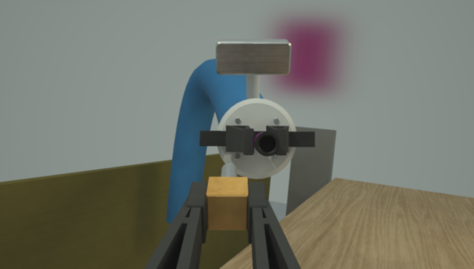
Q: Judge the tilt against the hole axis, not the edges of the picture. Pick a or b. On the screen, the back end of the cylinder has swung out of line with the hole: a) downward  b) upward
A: a
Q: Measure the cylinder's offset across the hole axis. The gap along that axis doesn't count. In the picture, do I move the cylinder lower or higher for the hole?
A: Move it higher in the picture.
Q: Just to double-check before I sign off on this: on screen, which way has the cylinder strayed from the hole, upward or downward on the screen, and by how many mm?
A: Downward, 10.3 mm
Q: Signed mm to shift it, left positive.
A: -19.0 mm
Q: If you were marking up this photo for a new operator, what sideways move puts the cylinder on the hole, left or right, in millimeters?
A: Right, 19.0 mm
